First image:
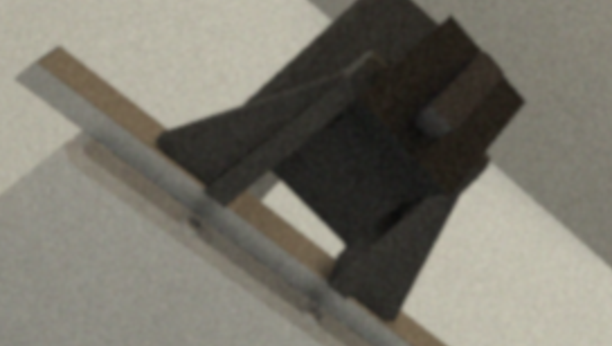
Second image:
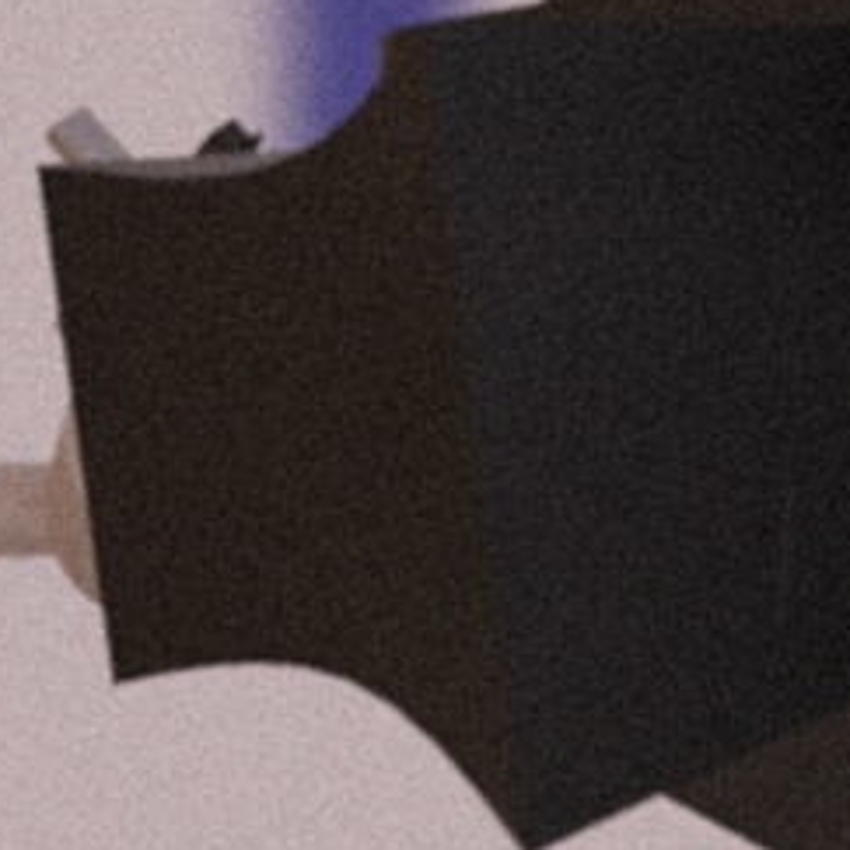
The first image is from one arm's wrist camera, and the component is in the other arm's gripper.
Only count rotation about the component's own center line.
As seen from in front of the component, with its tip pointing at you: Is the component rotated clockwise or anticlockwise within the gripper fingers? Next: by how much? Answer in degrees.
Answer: Clockwise, 7°
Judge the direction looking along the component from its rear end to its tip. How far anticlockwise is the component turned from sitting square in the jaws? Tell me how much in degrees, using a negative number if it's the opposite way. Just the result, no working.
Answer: 7
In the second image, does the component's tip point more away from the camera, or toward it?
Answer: Away
